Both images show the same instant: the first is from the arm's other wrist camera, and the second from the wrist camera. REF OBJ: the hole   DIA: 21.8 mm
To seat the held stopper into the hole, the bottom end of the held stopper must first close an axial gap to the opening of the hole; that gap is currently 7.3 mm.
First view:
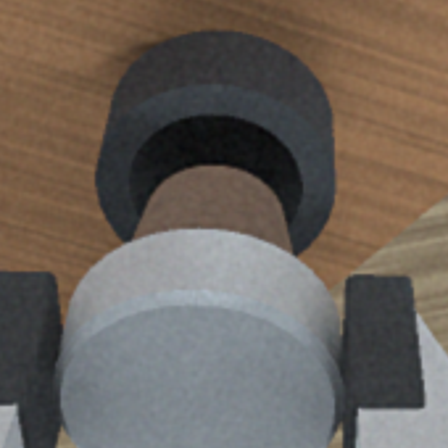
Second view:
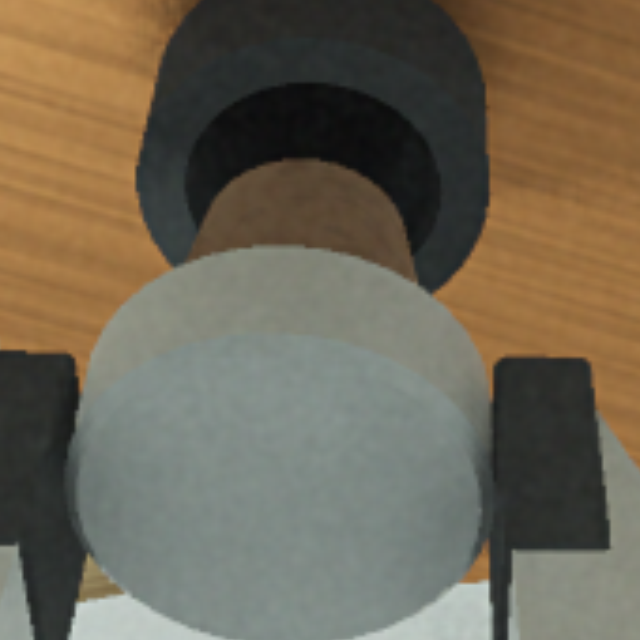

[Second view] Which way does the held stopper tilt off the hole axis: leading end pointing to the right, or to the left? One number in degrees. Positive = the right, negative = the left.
0
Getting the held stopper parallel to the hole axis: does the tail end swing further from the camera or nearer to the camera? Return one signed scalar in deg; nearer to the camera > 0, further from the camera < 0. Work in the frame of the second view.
0
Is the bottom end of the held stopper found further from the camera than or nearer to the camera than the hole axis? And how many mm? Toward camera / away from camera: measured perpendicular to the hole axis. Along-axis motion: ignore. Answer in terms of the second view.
0 mm
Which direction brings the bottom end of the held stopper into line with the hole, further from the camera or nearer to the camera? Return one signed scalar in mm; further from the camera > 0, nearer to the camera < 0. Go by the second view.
0
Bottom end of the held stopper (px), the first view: (215, 222)
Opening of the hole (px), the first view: (215, 187)
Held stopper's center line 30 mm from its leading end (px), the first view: (198, 405)
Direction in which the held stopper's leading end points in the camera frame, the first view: [0.01, -0.58, 0.81]
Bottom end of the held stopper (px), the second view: (304, 244)
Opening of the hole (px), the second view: (313, 192)
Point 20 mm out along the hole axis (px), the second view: (299, 342)
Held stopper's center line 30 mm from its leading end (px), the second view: (279, 506)
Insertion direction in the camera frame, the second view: [0.01, -0.59, 0.81]
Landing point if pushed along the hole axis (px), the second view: (309, 193)
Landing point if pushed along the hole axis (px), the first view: (218, 187)
